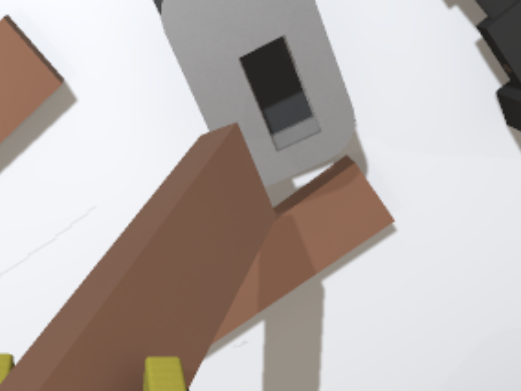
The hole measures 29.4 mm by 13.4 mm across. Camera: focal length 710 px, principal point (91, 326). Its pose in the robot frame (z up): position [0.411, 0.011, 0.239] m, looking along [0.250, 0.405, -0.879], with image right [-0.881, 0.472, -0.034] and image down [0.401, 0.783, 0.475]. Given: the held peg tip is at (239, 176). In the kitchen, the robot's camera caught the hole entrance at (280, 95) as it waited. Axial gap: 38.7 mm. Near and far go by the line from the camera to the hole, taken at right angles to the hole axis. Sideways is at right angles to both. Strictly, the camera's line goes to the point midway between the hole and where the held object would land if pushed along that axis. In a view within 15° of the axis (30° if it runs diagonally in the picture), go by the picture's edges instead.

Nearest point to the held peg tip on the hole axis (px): (297, 134)
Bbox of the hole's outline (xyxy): [237, 34, 321, 152]
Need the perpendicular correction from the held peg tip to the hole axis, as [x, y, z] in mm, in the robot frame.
[-15.9, -3.5, 1.6]
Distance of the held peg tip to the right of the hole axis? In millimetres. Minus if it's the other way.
-16
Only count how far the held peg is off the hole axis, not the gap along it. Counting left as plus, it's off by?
16 mm
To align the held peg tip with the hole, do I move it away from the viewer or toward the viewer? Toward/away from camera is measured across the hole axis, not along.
Toward
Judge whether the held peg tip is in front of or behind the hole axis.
Behind
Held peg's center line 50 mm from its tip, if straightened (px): (253, 266)
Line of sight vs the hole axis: 15°
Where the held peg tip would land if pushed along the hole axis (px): (232, 132)
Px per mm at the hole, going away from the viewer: 3.5
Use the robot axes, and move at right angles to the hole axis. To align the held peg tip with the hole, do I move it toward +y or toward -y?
-y
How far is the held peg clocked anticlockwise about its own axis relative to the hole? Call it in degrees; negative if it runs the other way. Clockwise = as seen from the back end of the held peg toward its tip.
0
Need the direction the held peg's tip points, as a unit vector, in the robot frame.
[-0.43, 0.03, -0.90]
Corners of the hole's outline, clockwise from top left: (237, 58), (284, 34), (321, 131), (276, 152)
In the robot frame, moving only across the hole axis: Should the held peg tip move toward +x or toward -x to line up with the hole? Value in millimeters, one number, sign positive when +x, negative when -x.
-16
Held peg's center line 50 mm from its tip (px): (168, 286)
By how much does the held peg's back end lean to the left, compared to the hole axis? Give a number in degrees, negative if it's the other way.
+20
